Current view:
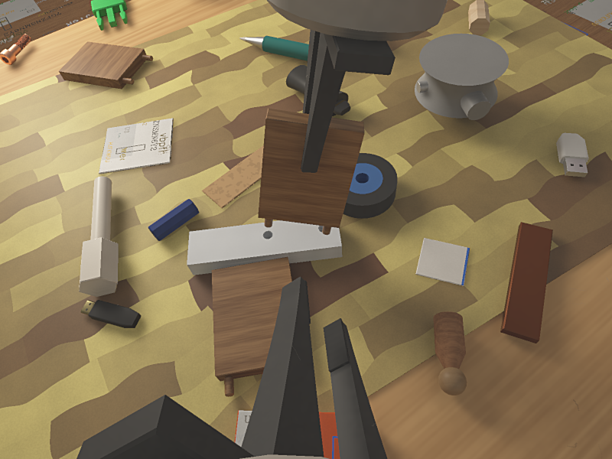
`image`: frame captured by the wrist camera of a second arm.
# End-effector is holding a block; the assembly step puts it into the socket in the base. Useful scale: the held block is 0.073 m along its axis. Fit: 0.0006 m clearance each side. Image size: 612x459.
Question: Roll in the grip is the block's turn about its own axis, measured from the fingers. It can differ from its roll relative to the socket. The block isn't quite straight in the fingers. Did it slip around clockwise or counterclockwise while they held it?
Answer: It slipped around clockwise, 8 degrees.
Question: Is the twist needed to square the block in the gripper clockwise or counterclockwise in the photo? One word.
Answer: counterclockwise
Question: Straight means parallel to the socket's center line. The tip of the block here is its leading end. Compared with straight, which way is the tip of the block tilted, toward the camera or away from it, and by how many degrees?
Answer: Toward the camera, 8°
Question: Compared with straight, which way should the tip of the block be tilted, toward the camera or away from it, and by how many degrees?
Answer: Away from the camera, 8°
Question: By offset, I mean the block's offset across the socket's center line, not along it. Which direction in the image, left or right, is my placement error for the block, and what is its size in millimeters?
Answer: Right, 1 mm
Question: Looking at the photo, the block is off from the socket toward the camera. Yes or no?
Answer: Yes
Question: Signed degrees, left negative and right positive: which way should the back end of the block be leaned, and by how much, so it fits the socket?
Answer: -14°
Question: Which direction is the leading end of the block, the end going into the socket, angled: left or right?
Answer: left
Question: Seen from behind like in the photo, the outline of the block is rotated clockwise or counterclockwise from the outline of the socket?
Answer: clockwise
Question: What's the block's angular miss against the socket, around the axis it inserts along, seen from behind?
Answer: 8 degrees clockwise
